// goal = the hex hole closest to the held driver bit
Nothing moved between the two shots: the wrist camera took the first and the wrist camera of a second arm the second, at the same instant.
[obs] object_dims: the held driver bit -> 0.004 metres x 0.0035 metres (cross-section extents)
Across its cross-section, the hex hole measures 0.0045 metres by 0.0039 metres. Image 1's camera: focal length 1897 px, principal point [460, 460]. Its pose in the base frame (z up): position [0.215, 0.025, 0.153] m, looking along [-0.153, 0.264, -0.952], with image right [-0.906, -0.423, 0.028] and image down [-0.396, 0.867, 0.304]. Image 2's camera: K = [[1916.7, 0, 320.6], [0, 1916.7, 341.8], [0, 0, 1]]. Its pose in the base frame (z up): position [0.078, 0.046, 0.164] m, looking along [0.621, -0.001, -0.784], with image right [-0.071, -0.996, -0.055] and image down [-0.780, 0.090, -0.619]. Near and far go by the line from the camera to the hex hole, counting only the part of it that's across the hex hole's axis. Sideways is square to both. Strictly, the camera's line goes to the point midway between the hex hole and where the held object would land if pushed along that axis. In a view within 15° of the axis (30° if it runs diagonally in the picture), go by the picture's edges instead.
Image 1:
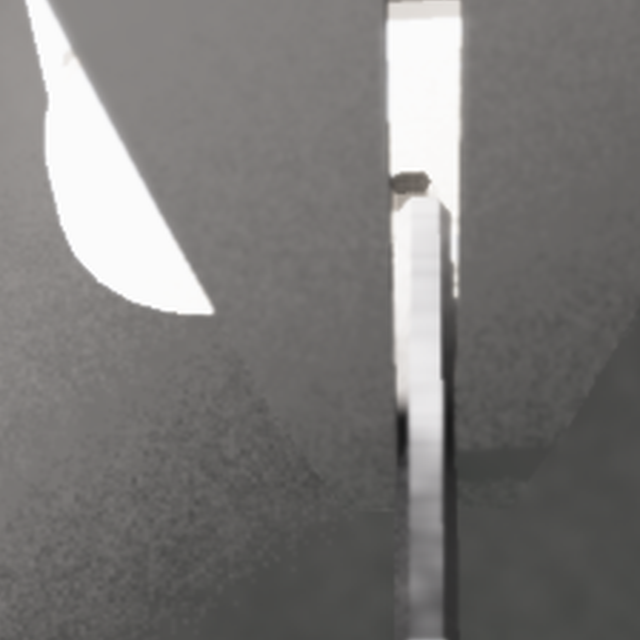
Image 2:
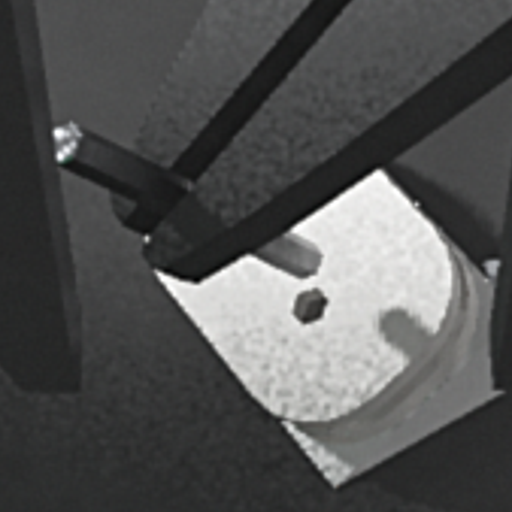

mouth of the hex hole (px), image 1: [410, 192]
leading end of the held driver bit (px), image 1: [424, 212]
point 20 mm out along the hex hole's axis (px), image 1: [421, 369]
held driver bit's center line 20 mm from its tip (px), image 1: [425, 440]
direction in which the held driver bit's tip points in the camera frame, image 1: [-0.01, -0.82, 0.57]
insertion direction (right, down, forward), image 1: [-0.05, -0.70, 0.71]
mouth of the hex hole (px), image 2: [309, 306]
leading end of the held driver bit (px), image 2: [309, 262]
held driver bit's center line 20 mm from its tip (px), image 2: [182, 200]
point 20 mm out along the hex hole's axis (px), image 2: [218, 229]
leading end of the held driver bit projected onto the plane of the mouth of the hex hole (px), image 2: [339, 289]
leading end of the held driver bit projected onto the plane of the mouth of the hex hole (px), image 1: [420, 153]

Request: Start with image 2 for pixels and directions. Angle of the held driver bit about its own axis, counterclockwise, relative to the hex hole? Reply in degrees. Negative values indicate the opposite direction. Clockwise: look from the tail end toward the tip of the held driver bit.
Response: -3

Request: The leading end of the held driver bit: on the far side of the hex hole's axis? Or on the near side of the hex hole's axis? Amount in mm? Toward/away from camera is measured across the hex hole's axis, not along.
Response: 1 mm to the near side

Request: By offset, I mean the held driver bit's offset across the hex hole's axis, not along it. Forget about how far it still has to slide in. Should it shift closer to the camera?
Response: No

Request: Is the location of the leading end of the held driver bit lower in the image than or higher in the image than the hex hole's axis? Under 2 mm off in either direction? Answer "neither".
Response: higher

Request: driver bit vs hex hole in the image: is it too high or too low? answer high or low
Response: high

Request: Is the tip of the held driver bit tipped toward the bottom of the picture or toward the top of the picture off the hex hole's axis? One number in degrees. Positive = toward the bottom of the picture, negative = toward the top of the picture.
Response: -10

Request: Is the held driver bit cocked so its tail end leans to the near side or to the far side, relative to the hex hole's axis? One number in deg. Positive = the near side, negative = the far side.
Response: -4

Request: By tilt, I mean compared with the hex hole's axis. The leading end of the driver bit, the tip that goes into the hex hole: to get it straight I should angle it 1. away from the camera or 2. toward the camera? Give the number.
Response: 1
